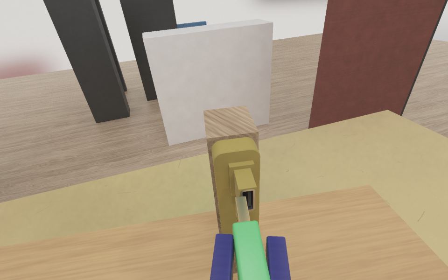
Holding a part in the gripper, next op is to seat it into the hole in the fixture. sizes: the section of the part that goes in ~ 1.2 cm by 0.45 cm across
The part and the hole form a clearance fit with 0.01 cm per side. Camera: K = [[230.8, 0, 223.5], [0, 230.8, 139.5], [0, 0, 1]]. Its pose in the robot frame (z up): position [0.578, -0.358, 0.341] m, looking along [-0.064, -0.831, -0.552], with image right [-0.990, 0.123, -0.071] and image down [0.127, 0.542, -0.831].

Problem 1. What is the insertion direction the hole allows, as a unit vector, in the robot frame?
[0.00, -1.00, 0.00]
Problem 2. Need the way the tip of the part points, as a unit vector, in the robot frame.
[-0.04, -0.98, 0.17]
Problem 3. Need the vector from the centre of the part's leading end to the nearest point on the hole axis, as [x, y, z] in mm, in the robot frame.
[-3.9, 0.0, -1.3]
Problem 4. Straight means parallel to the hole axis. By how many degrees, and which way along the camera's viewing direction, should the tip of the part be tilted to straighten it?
10° away from the camera
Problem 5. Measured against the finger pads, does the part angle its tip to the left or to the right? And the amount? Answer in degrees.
Left, 10 deg
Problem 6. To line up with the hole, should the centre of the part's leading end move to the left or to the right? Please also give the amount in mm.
Right, 3.6 mm
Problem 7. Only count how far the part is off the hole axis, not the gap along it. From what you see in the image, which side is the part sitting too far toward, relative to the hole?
The left
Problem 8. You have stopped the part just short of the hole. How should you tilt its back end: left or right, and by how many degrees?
Right, 4°
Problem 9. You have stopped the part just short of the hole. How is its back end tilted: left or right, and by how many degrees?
Left, 4°
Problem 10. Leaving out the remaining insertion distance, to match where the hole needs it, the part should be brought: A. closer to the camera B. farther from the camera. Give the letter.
B
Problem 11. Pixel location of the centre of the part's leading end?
(240, 203)
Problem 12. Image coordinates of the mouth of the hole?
(247, 200)
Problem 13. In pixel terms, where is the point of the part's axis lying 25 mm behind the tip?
(250, 264)
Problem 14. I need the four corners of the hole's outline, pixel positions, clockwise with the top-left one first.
(242, 191), (253, 190), (253, 208), (243, 210)
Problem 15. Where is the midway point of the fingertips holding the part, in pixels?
(249, 242)
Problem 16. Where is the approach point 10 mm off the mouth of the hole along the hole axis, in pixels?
(252, 218)
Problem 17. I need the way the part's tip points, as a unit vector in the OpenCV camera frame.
[-0.10, -0.68, 0.72]
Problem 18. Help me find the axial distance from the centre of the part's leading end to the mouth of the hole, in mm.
2.3 mm
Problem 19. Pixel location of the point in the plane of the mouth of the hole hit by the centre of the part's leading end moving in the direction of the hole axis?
(239, 199)
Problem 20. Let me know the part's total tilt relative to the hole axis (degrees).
10 deg
